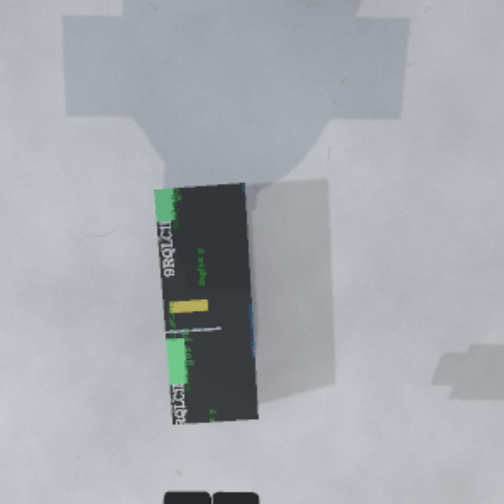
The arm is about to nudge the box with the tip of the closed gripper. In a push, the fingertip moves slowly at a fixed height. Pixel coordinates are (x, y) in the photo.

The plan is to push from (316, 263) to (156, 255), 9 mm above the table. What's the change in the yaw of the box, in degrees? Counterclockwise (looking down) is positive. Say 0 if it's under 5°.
58
